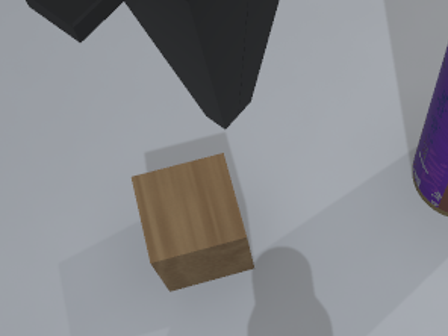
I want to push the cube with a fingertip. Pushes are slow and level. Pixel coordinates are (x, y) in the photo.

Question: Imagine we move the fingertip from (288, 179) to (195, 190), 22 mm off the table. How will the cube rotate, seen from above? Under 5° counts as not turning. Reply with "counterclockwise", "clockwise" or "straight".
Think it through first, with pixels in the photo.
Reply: In the photo, it goes mostly left.
The center of mass is at (195, 224).
The push's line passes above the center of mass.
Pushing left, above the center of mass, turns it counterclockwise.
Answer: counterclockwise
